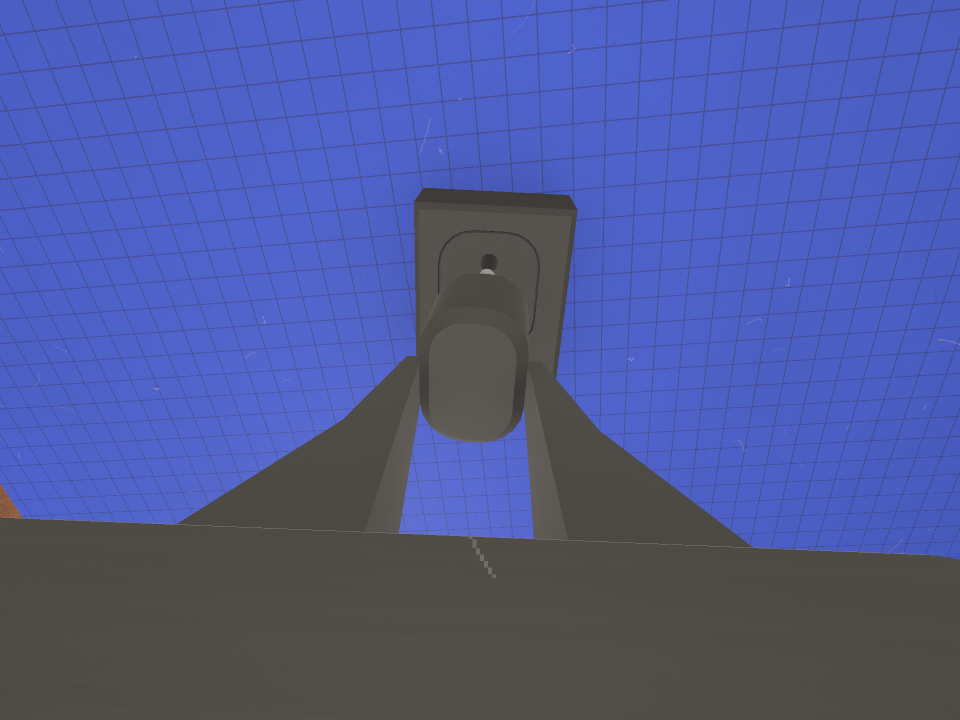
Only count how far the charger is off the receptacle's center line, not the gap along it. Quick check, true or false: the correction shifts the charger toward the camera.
True
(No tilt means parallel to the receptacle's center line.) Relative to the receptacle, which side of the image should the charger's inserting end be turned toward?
Left
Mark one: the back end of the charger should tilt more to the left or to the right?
right
